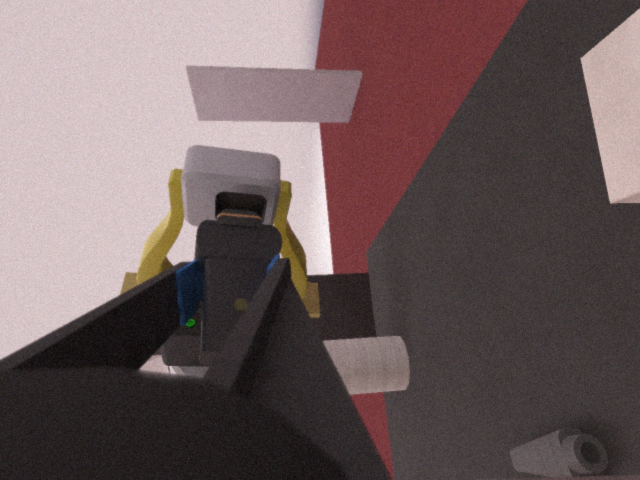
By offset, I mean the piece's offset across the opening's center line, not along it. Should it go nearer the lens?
Yes
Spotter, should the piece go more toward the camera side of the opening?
Yes
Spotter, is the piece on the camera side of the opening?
No
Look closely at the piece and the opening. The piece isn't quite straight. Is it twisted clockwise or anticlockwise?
clockwise
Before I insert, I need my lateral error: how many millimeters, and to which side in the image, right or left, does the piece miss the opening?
0.9 mm, left
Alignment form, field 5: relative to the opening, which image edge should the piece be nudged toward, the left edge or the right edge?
Right edge
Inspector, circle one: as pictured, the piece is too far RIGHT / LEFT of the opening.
Left
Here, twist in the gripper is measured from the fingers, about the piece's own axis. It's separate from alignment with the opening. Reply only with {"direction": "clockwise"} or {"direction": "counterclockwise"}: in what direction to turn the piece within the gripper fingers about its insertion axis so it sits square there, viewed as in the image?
{"direction": "counterclockwise"}
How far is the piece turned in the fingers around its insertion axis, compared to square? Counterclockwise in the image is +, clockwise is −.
-19°
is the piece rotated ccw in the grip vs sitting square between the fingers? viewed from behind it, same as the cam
no
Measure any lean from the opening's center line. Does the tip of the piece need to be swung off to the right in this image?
Yes.
